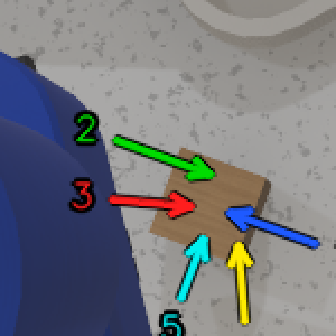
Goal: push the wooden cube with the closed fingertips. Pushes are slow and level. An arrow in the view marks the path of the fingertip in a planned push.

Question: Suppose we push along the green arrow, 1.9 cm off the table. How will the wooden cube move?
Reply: It slides, and turns clockwise by about 25° (seen from above).
